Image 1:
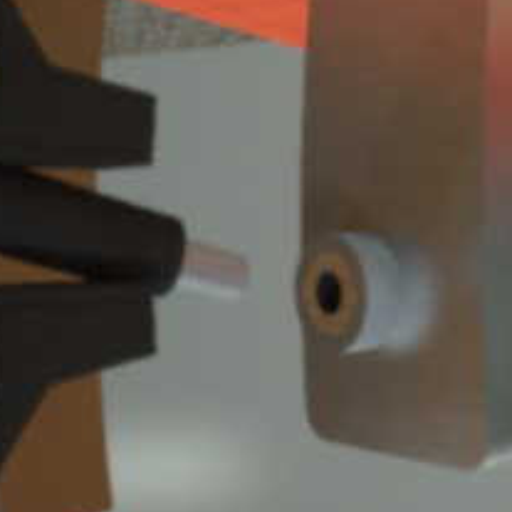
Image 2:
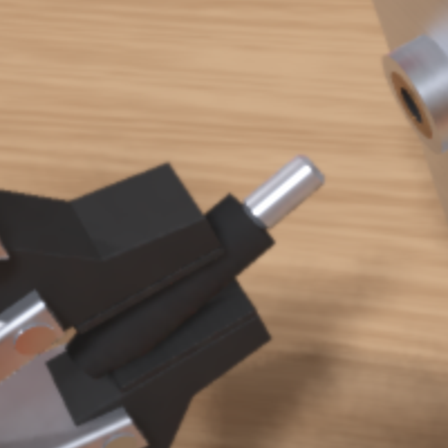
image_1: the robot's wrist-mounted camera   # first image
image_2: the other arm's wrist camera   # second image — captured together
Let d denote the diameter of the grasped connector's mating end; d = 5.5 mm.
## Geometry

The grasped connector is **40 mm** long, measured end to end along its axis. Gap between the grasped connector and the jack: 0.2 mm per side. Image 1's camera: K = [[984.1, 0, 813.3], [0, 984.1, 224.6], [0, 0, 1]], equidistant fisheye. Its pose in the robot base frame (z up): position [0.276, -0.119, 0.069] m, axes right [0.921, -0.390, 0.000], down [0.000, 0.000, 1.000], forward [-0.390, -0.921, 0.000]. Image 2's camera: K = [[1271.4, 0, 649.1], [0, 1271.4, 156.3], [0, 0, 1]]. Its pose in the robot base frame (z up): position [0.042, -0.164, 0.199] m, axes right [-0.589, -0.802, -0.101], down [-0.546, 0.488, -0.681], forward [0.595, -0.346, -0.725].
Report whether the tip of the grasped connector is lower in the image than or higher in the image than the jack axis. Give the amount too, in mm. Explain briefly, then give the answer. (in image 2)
Leading end at (315, 165), jack at (411, 105)
Gap along the axis ≈ 15.3 mm
Pushed straight in, it lands at (411, 113)
Its miss has a component of 6.6 px down in the image
Scale that way ≈ 7.13 px/mm
Offset = 6.6 / 7.13 = 0.9 mm
=> 0.9 mm lower
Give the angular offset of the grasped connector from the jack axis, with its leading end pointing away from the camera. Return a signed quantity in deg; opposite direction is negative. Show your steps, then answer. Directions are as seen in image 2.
If it were straight, the grasped connector would be seen about 83° from end-on
It's seen about 91° from end-on
Its tail end leans 91 - 83 = 8° away from the camera, so its leading end points towards the camera
=> -8
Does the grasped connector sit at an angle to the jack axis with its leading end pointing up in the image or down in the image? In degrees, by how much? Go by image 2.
11 deg up
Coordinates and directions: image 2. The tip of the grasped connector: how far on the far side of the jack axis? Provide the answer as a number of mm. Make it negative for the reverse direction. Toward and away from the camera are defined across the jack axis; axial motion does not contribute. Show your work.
Image 2: leading end at (315, 165), jack at (411, 105)
Image 1: leading end at (241, 277), jack at (329, 293)
Let g be the gap along the axis, d the offset away from image 2's camera, and s the offset downward in image 2
s ≈ 0.9 mm
In image 2 it looks 15.5 mm out along the axis: 0.98 g + 0.21 d = 15.5
In image 1 it looks 10.9 mm out along the axis: 0.78 g - 0.49 d + 0.39 s = 10.9
Solving: g = 15.2 mm, d = 2.7 mm
=> 2.7
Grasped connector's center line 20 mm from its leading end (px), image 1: (99, 237)
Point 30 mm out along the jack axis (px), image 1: (132, 305)
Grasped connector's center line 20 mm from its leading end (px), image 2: (200, 262)
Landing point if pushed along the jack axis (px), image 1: (335, 273)
